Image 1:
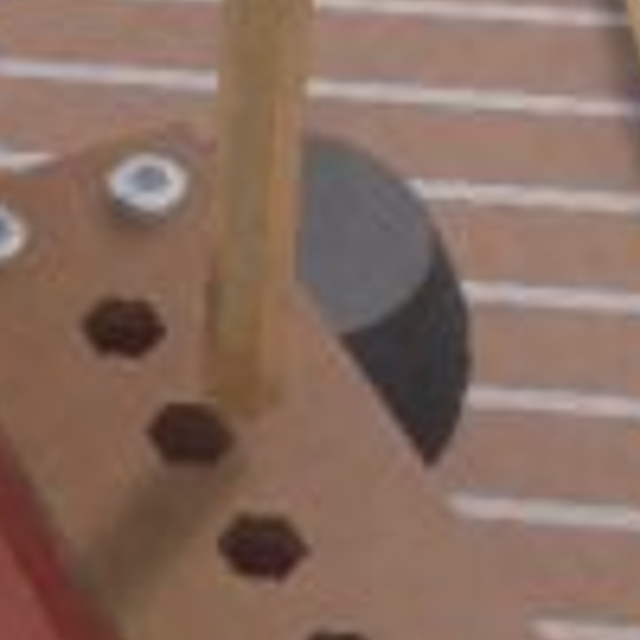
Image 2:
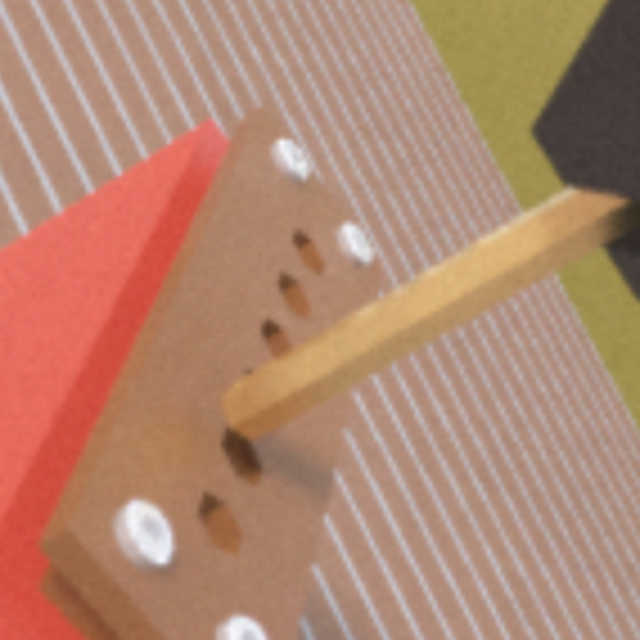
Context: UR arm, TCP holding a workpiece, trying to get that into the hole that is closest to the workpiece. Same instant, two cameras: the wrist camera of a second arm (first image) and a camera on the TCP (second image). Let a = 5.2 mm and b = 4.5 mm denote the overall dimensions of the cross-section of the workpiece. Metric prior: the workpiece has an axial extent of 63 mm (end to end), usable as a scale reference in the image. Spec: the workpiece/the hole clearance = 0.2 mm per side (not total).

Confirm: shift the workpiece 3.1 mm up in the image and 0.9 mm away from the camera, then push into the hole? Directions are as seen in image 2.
No. That move goes the wrong way. Tilt the workpiece's rear end 10.6° away from the camera, pivoting on its tip. Twist it 8.9° counterclockwise, as seen from its rear end. Shift the workpiece 3.1 mm down in the image and 0.9 mm away from the camera. Then guide it straight in.
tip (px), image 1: (241, 399)
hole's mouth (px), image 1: (190, 433)
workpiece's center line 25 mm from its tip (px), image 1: (263, 57)
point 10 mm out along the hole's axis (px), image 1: (200, 325)
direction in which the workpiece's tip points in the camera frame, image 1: [0.03, 0.80, 0.59]
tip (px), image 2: (240, 414)
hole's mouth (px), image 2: (242, 457)
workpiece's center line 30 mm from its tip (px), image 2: (529, 249)
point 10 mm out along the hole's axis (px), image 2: (341, 400)
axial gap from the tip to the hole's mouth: 2.2 mm
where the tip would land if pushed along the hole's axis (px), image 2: (219, 426)
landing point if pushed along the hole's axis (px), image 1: (238, 422)
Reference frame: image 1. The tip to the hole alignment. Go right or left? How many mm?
left, 2.9 mm
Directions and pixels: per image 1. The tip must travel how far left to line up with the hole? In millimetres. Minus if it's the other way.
2.9
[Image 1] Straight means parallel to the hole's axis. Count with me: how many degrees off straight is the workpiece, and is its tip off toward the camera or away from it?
10.4 degrees, toward the camera.
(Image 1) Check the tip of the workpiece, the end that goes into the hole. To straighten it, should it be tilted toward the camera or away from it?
Away from it
